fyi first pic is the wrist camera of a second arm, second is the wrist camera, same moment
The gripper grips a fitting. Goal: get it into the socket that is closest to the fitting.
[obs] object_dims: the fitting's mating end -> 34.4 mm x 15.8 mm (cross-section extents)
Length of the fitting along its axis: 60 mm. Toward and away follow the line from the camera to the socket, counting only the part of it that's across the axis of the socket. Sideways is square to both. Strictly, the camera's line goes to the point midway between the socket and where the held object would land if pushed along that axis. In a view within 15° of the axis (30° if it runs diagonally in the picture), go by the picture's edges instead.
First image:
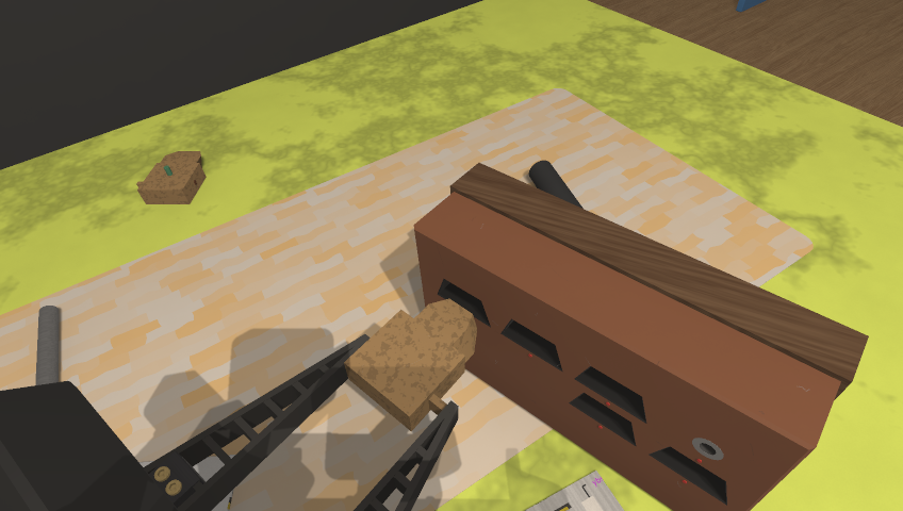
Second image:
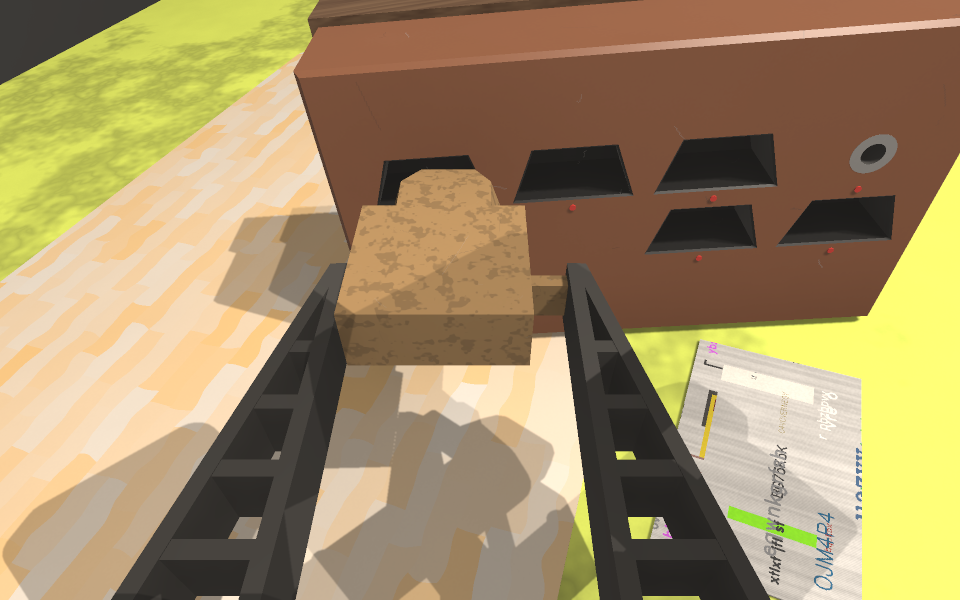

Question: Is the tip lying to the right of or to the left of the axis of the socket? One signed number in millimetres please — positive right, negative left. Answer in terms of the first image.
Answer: 3.5
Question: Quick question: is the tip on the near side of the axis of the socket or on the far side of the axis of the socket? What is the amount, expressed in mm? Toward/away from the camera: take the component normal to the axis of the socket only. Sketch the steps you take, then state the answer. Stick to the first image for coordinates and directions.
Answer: The first image: tip at [460, 311], socket at [462, 300]
The second image: tip at [449, 184], socket at [430, 184]
Let g be the gap along the axis, d the offset away from the first image's camera, and s the offset to the right in the first image
s ≈ 3.5 mm
In the first image it looks 4.8 mm out along the axis: 0.88 g + 0.47 d = 4.8
In the second image it looks -0.6 mm out along the axis: 0.54 g + 0.82 d + 0.19 s = -0.6
Solving: g = 9.7 mm, d = -7.9 mm
Final answer: near side, 7.9 mm
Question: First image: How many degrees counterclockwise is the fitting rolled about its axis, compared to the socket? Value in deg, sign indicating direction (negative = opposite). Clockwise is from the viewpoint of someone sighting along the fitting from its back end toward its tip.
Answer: -4
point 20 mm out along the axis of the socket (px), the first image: [438, 324]
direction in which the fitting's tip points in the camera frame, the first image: [0.63, -0.58, 0.51]
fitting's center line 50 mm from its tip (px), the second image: [439, 308]
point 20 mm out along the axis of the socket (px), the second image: [425, 223]
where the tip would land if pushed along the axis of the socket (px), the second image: [450, 166]
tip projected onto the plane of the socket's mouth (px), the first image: [472, 299]
